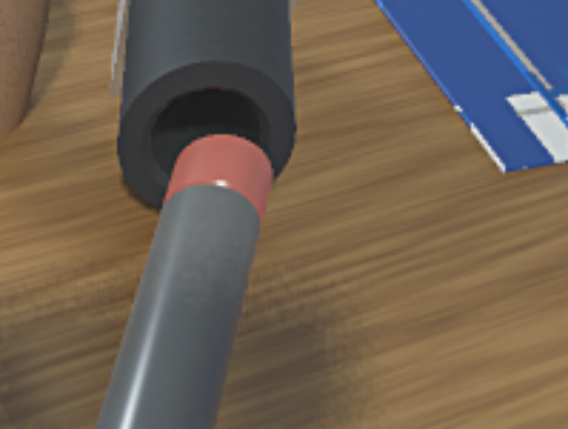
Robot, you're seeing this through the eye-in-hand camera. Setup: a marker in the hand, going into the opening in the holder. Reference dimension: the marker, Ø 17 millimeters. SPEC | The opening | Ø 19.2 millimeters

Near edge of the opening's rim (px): (204, 95)
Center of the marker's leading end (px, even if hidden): (223, 173)
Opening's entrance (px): (204, 145)
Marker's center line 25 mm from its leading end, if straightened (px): (223, 281)
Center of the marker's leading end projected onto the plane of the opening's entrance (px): (223, 151)
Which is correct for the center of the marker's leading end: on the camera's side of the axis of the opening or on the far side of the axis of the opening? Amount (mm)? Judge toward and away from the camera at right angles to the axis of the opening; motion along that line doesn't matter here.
1.6 mm to the far side
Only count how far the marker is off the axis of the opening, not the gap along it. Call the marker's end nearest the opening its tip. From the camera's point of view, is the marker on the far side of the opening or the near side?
The far side
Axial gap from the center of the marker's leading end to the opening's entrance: 5.7 mm
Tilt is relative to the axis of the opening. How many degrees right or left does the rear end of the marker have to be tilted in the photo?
10° right.
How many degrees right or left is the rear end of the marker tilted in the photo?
10° left.
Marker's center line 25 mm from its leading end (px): (194, 281)
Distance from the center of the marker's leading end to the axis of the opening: 3.7 mm
